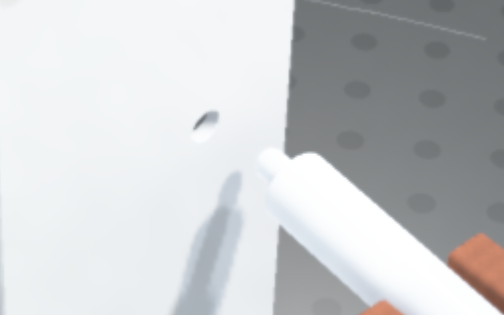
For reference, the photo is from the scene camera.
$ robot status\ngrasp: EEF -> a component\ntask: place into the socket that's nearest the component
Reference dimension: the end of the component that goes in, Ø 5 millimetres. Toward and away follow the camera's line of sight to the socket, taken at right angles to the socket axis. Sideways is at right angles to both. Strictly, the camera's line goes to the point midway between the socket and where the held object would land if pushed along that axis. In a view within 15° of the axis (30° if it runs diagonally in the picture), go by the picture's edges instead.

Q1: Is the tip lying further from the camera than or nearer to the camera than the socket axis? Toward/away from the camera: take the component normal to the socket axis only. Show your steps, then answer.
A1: Tip at [265, 159], socket at [205, 126]
Gap along the axis ≈ 5.2 mm
Pushed straight in, it lands at [242, 142]
Its miss has a component of 38.5 px further from the camera
Scale that way ≈ 3.42 px/mm
Offset = 38.5 / 3.42 = 11.3 mm
Final answer: Further
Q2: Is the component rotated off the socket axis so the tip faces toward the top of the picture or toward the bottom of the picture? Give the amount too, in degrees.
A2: Up, 3 deg
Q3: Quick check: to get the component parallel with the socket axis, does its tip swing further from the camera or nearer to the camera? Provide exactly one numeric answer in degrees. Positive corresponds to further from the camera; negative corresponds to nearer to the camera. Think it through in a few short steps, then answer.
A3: Tip at [265, 159]
30 mm back along its center line: [394, 274]
If it were straight, that would be at [404, 267]
The difference has a component of 3.8 px nearer to the camera
At about 3.03 px/mm, that's 3.8 / 3.03 = 1.3 mm
Its back end leans asin(1.3 / 30) = 2° that way, so its tip points further from the camera
Final answer: -2
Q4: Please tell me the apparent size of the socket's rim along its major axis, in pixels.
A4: 34 px
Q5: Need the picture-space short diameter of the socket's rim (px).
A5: 18 px
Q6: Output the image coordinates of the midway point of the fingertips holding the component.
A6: [413, 292]
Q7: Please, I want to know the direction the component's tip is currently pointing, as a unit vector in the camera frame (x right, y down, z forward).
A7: [-0.61, -0.52, 0.60]
